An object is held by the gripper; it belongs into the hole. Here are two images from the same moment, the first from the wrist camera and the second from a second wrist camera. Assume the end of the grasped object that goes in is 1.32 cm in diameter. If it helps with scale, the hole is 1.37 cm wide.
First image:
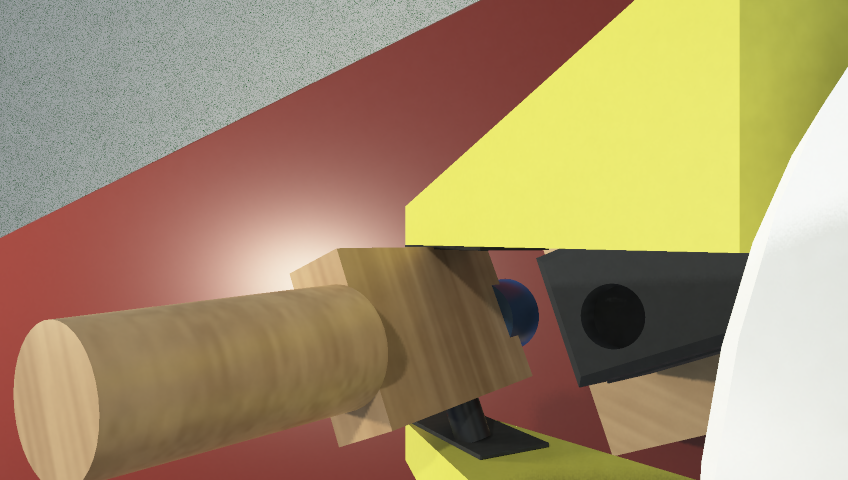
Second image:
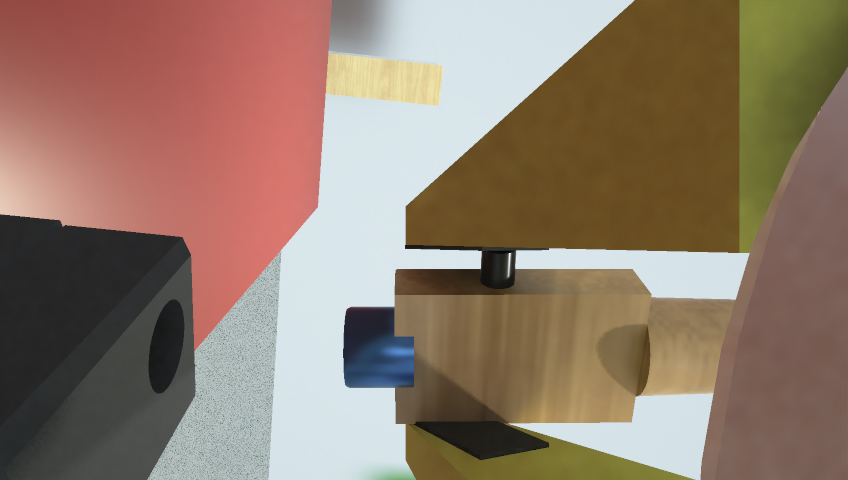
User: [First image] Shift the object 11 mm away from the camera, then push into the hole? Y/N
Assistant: No. That move goes the wrong way. Swing the object's tail end 6° up in the image, pivoting on its leading end. Move the object 11 mm towards the camera. Then slide it straight in.
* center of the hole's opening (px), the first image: (612, 316)
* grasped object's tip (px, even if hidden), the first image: (508, 313)
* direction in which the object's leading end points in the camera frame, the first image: [0.57, 0.00, 0.82]
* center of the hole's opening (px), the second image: (167, 345)
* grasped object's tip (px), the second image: (346, 347)
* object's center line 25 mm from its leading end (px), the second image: (498, 346)
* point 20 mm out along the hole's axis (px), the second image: (304, 359)
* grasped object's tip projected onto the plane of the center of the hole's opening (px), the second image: (193, 332)
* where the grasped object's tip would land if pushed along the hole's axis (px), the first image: (560, 314)
